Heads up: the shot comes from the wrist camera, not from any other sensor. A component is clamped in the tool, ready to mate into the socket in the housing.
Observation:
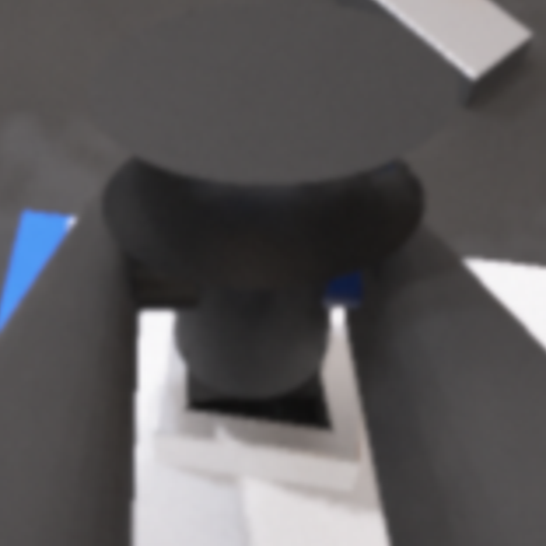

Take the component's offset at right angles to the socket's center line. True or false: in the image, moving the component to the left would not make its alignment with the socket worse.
False
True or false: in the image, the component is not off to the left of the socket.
False
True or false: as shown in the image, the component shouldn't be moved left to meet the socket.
True
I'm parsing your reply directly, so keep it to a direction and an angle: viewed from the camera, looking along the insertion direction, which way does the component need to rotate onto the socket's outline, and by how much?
clockwise 11°
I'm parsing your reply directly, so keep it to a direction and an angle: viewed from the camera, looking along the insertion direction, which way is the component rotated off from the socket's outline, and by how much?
counterclockwise 11°
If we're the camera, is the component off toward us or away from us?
away from us
